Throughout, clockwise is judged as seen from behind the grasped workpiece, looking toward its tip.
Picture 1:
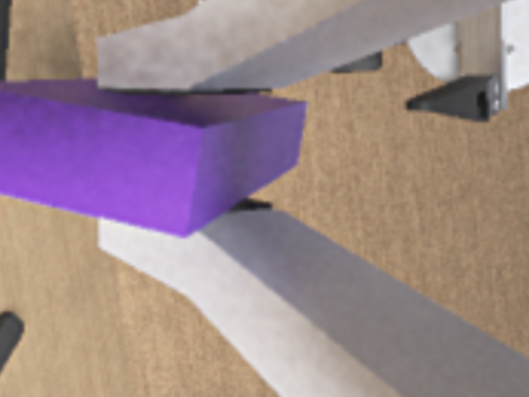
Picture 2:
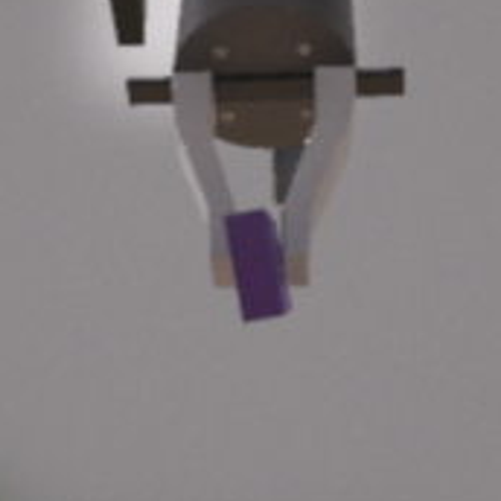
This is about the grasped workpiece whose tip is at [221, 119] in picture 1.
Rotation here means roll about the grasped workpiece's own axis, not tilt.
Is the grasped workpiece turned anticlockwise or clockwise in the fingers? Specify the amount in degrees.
Clockwise, 9°

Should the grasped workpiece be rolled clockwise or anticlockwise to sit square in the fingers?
Anticlockwise

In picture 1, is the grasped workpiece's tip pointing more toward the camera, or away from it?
Away
